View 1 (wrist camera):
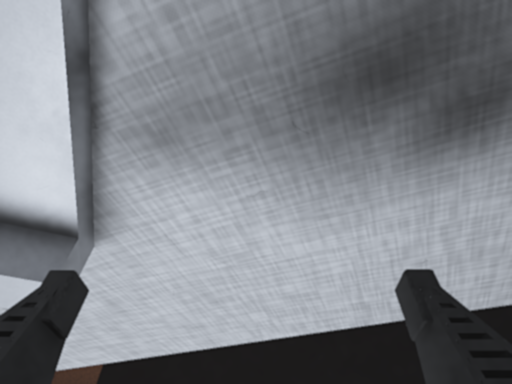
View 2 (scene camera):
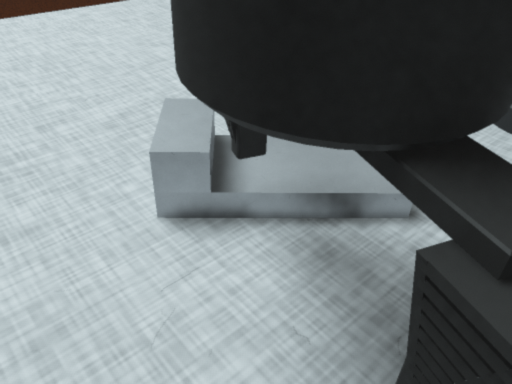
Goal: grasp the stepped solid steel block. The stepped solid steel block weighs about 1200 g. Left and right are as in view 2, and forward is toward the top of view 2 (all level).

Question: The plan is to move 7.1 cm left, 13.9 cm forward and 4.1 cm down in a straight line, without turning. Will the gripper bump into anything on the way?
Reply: Yes
